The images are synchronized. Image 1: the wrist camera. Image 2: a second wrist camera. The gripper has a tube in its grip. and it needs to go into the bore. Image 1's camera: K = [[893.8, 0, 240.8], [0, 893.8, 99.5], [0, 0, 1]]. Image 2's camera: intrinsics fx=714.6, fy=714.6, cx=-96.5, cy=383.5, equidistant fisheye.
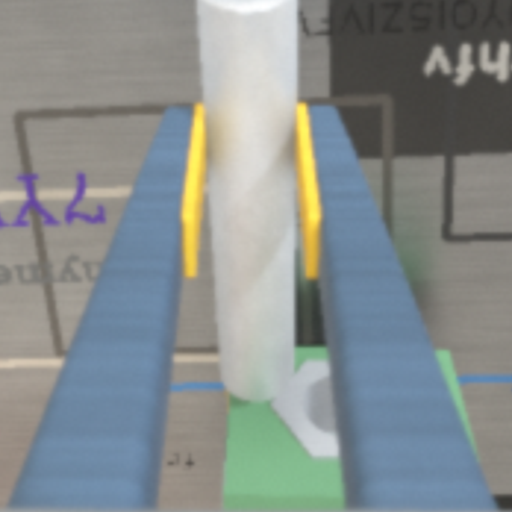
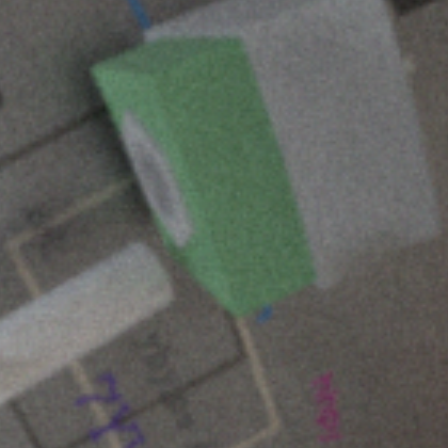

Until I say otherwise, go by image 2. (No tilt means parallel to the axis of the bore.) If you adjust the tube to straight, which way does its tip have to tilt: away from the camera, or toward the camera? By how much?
Toward the camera, 10 degrees

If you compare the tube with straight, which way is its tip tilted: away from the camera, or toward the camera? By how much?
Away from the camera, 10 degrees

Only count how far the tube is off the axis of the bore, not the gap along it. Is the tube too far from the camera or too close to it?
Too far from the camera, by 8.6 mm.

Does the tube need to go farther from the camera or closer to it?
Closer to the camera, by 8.6 mm.

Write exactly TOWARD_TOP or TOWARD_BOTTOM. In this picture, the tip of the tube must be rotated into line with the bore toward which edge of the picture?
TOWARD_BOTTOM

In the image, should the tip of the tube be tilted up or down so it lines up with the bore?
down
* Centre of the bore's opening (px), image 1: x=348, y=405
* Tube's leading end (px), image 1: x=256, y=370
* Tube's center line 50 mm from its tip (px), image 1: x=252, y=205
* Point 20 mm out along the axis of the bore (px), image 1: x=352, y=334
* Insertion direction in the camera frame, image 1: [0.00, 0.92, 0.40]
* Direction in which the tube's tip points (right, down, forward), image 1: [0.03, 0.82, 0.57]
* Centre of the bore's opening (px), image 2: x=154, y=180
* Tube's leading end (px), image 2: x=152, y=272
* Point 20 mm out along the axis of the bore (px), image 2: x=77, y=216
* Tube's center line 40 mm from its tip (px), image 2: x=11, y=355
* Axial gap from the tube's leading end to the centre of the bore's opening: 8.4 mm
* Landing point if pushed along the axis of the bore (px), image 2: x=182, y=258
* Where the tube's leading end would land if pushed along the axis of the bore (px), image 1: x=256, y=399

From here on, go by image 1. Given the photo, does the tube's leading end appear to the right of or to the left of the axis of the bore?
Left

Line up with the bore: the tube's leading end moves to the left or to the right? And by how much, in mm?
Right, 21.1 mm

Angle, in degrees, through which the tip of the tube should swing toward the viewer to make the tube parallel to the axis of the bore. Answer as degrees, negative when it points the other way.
11

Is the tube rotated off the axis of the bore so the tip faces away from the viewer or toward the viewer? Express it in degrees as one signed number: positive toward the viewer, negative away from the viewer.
-11

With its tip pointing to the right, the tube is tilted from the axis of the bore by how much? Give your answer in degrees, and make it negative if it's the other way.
0
